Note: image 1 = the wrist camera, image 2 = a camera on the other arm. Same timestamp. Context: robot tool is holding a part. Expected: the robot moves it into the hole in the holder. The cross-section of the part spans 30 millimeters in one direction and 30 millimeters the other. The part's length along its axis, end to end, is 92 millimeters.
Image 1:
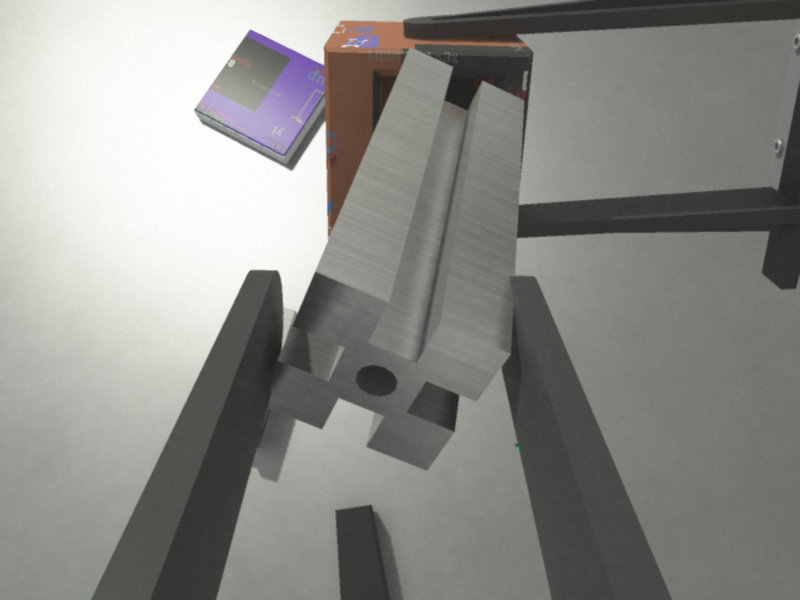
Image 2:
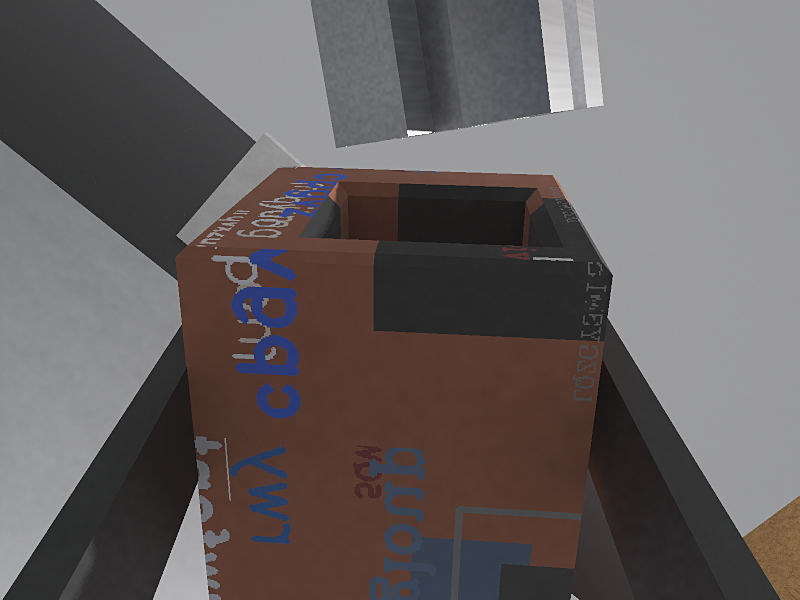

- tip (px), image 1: [441, 127]
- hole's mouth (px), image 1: [436, 137]
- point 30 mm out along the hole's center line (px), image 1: [442, 170]
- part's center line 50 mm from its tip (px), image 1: [414, 233]
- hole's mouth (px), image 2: [433, 209]
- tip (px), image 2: [477, 125]
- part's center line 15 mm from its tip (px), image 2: [462, 17]
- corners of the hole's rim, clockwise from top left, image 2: [348, 184], [526, 190], [546, 242], [315, 233]
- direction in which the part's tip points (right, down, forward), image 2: [0.16, 0.97, 0.21]
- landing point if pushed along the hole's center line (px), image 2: [472, 211]
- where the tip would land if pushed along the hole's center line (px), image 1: [439, 115]
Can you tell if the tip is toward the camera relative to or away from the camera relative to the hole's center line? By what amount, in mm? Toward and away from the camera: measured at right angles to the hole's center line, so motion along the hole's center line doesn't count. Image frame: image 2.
0 mm
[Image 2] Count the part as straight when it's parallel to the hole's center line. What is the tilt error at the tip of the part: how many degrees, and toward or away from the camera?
8.6° toward the camera
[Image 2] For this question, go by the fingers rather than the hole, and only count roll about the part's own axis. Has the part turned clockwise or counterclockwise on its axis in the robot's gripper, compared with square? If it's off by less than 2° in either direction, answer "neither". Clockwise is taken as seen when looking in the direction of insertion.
clockwise
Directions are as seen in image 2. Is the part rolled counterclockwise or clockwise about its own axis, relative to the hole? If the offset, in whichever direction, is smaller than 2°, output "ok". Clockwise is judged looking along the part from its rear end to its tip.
clockwise
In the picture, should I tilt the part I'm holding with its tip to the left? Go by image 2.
Yes
